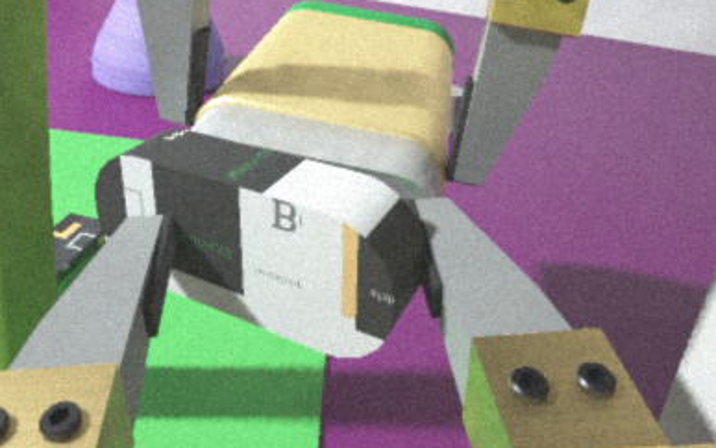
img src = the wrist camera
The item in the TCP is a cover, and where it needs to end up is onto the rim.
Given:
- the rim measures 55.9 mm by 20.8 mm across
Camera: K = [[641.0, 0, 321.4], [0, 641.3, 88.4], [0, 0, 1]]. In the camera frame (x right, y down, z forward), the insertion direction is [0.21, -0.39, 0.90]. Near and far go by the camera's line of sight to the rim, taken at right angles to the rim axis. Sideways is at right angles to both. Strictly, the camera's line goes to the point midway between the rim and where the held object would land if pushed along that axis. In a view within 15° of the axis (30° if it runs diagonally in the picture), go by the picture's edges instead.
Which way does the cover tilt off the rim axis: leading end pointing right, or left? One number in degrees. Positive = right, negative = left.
17
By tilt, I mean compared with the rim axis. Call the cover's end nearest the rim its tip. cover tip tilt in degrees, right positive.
17
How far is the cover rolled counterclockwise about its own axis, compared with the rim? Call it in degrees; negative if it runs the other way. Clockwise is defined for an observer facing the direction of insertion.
7
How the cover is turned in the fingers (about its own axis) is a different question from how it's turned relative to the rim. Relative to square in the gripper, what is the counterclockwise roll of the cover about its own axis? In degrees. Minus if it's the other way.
-2
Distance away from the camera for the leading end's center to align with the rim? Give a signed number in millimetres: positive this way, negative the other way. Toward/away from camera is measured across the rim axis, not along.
1.7
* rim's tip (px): x=297, y=199
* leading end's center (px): x=270, y=213
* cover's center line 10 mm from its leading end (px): x=239, y=239
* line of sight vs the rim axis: 36 degrees
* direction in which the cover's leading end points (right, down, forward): [0.48, -0.30, 0.82]
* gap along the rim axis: 9.8 mm
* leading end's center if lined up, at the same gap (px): x=284, y=227
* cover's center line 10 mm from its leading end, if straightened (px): x=254, y=245
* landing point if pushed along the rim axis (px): x=284, y=185
